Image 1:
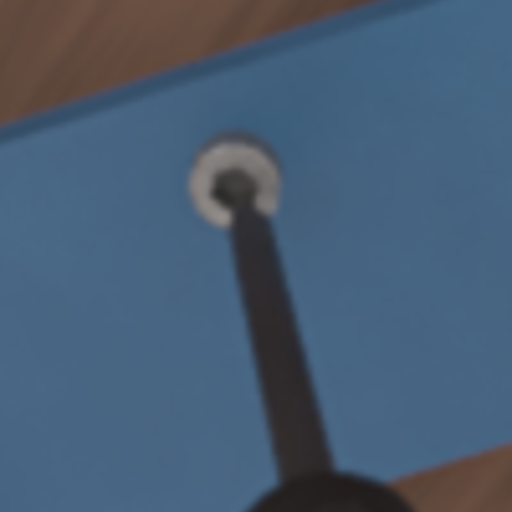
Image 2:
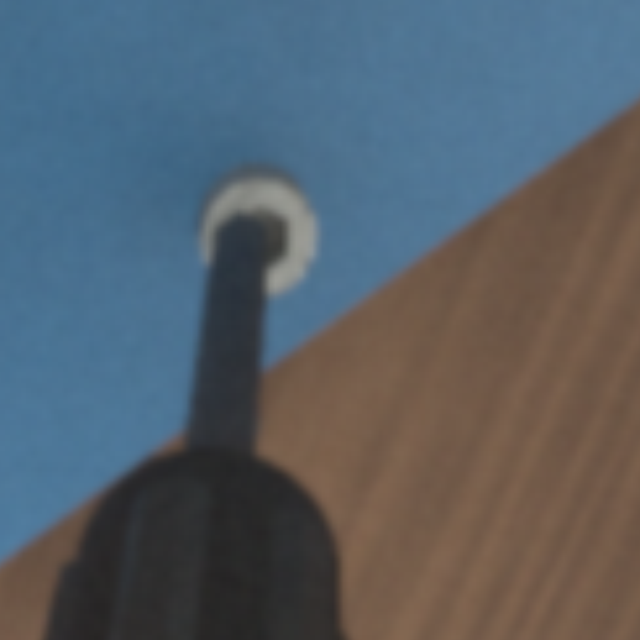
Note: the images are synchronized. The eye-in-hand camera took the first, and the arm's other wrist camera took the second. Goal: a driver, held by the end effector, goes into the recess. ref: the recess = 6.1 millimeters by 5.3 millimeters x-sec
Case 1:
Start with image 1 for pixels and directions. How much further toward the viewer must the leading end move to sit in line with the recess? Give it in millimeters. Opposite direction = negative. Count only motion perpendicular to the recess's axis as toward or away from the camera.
2

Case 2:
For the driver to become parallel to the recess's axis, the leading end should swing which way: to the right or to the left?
Right

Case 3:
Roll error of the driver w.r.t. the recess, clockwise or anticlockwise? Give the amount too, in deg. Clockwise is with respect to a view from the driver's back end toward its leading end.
Anticlockwise, 2°

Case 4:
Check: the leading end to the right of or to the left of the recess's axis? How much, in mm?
Right, 2 mm

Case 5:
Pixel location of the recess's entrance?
(234, 189)

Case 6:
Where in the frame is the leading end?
(248, 224)

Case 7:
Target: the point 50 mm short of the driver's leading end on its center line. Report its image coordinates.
(293, 417)

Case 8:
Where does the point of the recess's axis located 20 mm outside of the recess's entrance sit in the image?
(226, 252)

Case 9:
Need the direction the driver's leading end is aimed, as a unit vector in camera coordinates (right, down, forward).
[-0.20, -0.46, 0.87]

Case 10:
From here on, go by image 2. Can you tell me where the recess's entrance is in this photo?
(259, 240)

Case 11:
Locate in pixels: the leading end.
(241, 239)

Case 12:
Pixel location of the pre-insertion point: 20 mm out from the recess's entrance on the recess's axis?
(282, 299)

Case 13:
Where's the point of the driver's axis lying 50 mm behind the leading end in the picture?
(221, 434)

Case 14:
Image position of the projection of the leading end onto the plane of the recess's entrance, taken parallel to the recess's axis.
(235, 223)

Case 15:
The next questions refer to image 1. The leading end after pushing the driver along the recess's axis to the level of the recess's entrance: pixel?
(250, 206)
